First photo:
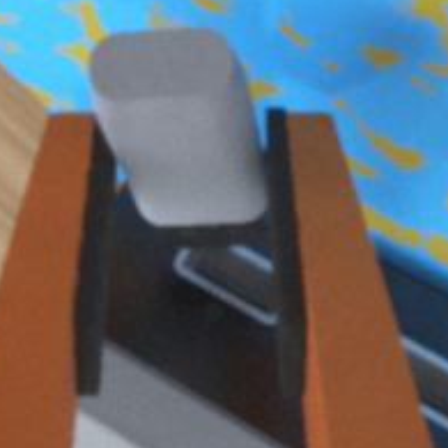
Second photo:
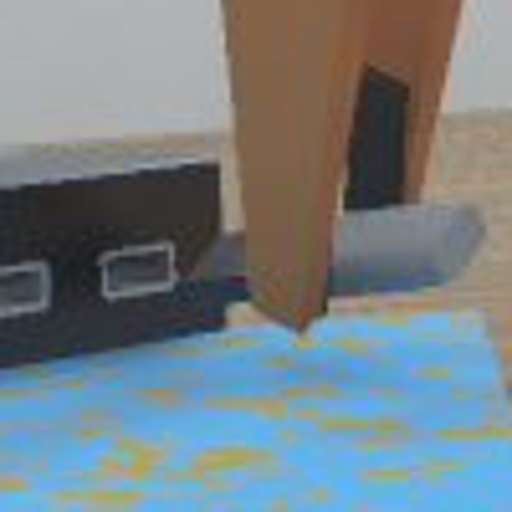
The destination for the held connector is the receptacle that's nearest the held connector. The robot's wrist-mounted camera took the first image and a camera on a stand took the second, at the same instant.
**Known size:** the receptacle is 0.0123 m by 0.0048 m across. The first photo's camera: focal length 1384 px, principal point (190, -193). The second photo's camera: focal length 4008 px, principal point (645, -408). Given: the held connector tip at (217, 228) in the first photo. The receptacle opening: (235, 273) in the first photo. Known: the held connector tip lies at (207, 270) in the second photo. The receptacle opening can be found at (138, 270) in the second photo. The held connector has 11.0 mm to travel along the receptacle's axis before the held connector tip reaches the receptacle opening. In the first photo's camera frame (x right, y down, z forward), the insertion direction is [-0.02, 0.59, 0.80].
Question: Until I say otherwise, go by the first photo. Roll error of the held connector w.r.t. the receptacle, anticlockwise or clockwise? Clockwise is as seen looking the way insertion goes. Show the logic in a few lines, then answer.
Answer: Across its tip, its midline runs from (165, 231) to (270, 226)
Matched to the receptacle, that would run from (171, 205) to (264, 253)
So it's rolled about 29° anticlockwise
Final answer: anticlockwise
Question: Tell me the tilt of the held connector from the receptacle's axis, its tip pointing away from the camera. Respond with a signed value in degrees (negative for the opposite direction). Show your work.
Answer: Tip at (217, 228)
30 mm back along its center line: (181, 126)
If it were straight, that would be at (229, 120)
The difference has a component of 11.3 px nearer to the camera
At about 9.79 px/mm, that's 11.3 / 9.79 = 1.2 mm
Its back end leans asin(1.2 / 30) = 2° that way, so its tip points further from the camera
Final answer: 2
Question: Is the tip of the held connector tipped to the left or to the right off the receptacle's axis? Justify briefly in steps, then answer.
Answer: Tip at (217, 228)
30 mm back along its center line: (181, 126)
If it were straight, that would be at (229, 120)
The difference has a component of 46.4 px to the left
At about 10.42 px/mm, that's 46.4 / 10.42 = 4.5 mm
Its back end leans asin(4.5 / 30) = 9° that way, so its tip points to the right
Final answer: right
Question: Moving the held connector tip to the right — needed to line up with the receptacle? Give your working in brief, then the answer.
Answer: Tip at (217, 228), receptacle at (235, 273)
Gap along the axis ≈ 11.0 mm
Pushed straight in, it lands at (213, 261)
Its miss has a component of 23.4 px to the left
Scale that way ≈ 8.38 px/mm
Offset = 23.4 / 8.38 = 2.8 mm
Final answer: yes
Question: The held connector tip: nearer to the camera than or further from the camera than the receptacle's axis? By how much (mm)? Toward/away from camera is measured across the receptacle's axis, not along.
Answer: further, 1.1 mm
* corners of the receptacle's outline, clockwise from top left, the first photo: (200, 231), (290, 282), (272, 318), (180, 265)
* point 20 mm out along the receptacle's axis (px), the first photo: (244, 214)
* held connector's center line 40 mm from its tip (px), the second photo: (435, 245)
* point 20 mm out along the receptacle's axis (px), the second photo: (236, 273)
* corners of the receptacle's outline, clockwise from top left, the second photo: (105, 258), (169, 248), (171, 282), (107, 293)
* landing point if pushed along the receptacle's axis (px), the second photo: (154, 268)
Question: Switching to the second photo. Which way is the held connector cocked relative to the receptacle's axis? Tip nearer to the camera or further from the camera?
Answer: nearer
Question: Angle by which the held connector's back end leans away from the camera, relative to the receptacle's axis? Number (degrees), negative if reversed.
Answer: 6
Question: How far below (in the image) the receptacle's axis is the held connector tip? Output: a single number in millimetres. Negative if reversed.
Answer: -0.4
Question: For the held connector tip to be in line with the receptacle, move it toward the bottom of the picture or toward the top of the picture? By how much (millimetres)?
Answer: down, 0.4 mm
